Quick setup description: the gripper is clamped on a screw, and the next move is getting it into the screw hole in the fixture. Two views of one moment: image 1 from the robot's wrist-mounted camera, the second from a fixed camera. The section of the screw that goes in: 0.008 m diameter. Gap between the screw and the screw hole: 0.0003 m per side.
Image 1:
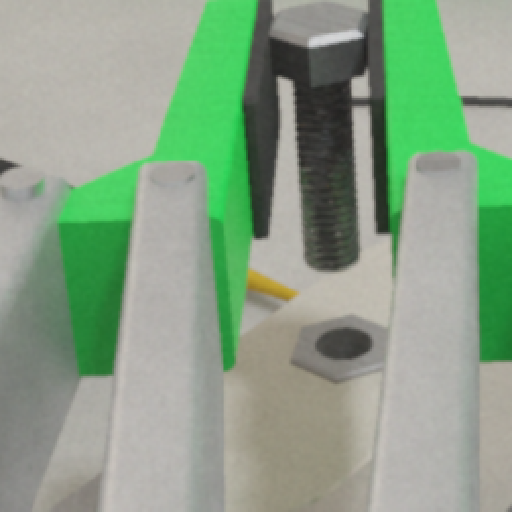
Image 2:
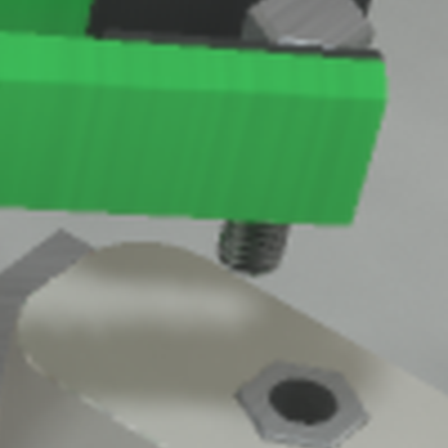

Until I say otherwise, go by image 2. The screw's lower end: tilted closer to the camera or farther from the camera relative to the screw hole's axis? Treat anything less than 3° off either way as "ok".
ok
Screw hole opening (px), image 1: (344, 343)
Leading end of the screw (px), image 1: (332, 258)
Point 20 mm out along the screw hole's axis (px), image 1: (337, 226)
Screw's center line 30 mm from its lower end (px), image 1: (320, 57)
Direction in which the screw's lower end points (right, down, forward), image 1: [0.05, 0.92, 0.40]
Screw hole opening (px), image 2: (303, 401)
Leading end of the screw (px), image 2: (248, 257)
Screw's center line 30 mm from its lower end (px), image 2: (302, 52)
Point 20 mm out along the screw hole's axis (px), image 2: (339, 277)
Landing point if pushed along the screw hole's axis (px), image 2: (212, 391)
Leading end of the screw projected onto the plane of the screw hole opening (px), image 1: (340, 389)
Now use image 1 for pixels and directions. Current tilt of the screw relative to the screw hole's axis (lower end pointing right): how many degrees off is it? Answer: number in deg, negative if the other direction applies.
0.0
